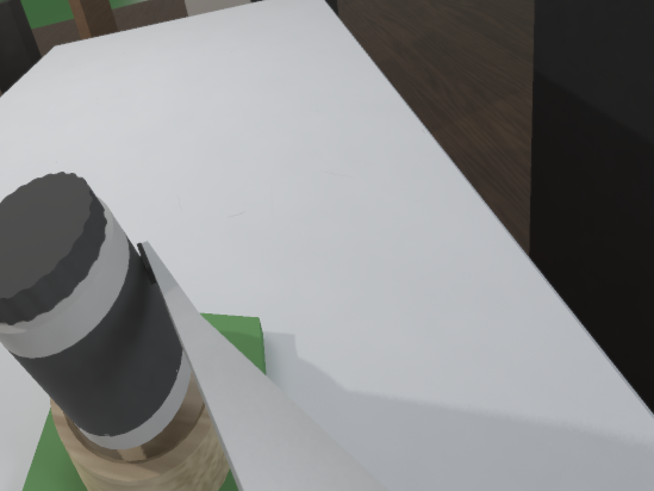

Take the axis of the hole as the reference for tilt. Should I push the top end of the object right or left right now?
Right

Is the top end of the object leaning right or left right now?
Left

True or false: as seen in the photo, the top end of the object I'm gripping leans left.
True

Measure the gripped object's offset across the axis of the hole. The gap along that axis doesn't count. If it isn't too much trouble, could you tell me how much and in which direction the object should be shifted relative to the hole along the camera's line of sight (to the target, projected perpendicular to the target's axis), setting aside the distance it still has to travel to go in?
6 mm away from the camera

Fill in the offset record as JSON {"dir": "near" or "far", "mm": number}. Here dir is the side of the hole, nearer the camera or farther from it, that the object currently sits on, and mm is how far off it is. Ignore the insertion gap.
{"dir": "near", "mm": 6}

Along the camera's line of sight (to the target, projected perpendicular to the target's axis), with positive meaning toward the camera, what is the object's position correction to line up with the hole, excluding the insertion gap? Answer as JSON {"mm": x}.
{"mm": -6}
